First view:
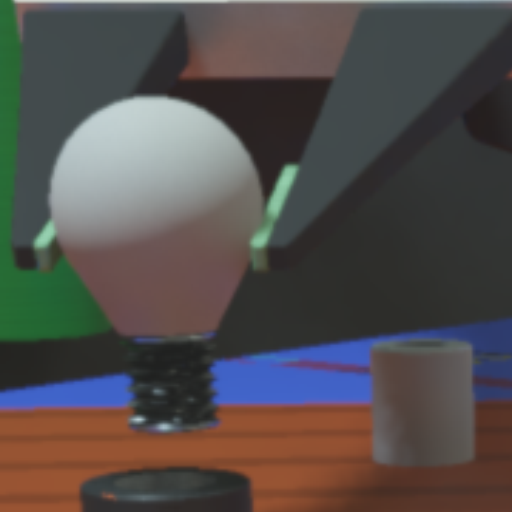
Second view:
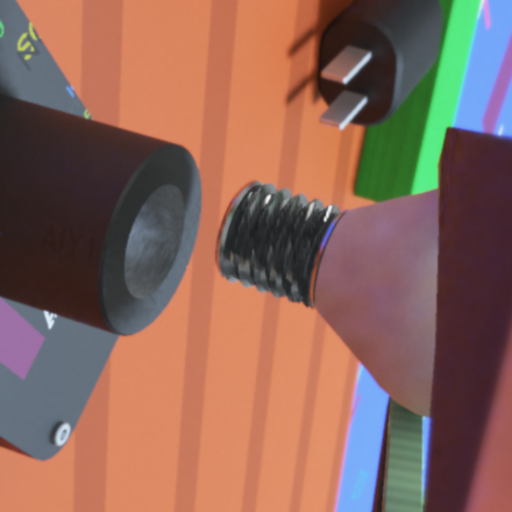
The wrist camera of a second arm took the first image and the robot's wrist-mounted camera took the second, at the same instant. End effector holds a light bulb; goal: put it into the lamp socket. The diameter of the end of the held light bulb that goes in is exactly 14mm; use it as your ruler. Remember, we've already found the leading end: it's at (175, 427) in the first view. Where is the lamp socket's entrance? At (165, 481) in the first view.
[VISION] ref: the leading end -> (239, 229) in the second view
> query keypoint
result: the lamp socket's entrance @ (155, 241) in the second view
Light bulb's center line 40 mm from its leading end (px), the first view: (153, 145)
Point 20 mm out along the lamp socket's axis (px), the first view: (157, 347)
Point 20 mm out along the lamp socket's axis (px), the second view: (299, 285)
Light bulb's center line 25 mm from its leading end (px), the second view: (418, 287)
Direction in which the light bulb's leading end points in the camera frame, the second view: [-0.93, -0.30, 0.19]
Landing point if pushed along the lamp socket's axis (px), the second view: (177, 210)
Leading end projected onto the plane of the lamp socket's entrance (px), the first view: (178, 487)

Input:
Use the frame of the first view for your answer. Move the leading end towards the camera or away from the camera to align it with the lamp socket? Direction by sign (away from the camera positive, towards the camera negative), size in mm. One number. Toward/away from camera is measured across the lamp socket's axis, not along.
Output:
5

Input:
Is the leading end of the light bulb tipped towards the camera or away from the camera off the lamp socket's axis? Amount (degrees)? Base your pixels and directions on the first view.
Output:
Towards, 1 degree

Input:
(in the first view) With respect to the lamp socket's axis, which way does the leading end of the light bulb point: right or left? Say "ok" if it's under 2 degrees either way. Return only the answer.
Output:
ok

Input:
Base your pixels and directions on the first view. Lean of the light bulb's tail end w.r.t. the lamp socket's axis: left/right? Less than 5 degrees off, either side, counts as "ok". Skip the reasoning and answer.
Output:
ok

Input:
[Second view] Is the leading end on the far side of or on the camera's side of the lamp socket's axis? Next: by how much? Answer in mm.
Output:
Far side, 3 mm

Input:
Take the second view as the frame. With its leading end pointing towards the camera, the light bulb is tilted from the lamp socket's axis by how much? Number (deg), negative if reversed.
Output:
0
